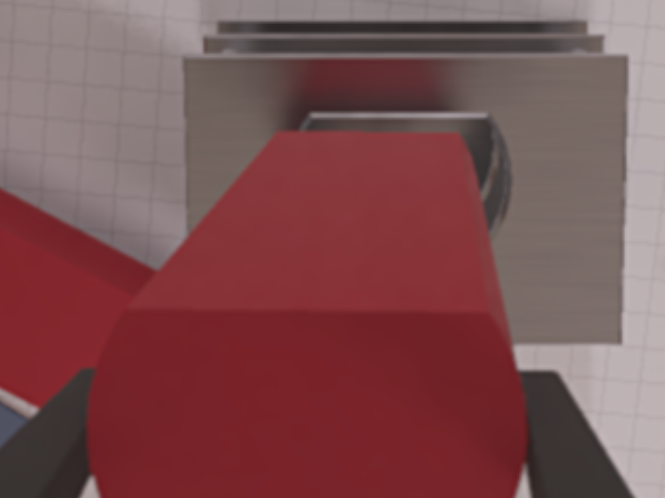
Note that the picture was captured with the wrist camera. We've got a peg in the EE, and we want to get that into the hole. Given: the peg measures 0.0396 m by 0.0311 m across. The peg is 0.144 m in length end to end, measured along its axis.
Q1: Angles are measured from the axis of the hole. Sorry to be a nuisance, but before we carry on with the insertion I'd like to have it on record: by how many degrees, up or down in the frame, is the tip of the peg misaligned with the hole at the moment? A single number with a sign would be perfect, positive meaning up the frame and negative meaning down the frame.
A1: -3.5°
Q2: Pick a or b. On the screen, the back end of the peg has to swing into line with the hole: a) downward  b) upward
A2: a
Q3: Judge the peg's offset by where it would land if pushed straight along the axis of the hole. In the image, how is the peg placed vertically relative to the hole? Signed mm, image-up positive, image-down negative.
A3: +2.5 mm
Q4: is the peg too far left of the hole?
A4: yes
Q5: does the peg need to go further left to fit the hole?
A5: no
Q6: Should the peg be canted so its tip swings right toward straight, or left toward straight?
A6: Left
